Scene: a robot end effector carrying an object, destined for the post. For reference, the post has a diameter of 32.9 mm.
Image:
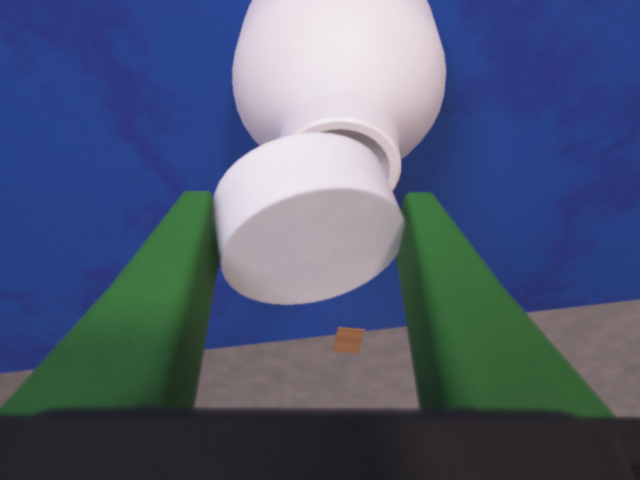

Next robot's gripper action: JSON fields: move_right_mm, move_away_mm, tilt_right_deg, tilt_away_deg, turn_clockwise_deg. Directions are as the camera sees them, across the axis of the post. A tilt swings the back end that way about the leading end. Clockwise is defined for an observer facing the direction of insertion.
{"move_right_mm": 8.9, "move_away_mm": 14.3, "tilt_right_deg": -14, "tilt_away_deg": -7, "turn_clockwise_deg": 0}
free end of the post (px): [338, 172]
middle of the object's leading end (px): [300, 199]
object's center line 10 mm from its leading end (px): [310, 235]
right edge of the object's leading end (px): [383, 185]
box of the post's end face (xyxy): [279, 121, 398, 215]
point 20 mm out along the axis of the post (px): [339, 224]
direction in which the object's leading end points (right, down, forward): [-0.22, -0.78, 0.59]
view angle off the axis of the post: 38°
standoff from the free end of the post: 27.8 mm
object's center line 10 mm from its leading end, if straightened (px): [298, 232]
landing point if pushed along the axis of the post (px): [305, 125]
